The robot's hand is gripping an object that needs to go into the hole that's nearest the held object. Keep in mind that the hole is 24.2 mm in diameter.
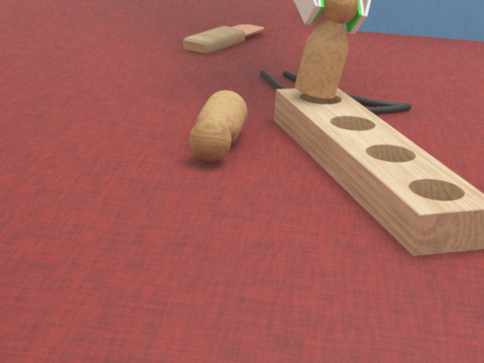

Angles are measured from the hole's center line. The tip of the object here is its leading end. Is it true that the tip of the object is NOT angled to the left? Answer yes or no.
no
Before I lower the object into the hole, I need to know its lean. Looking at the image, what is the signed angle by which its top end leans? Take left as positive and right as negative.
-10°
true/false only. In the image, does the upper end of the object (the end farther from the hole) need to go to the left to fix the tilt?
true
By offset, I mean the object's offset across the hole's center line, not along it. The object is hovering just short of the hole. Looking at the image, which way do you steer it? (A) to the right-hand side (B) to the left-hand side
A
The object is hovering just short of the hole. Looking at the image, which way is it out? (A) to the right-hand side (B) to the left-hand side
B
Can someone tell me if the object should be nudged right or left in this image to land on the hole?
It should be nudged right.
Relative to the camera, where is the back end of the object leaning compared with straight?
Away from the camera
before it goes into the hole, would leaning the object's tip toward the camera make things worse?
yes
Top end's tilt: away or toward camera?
away
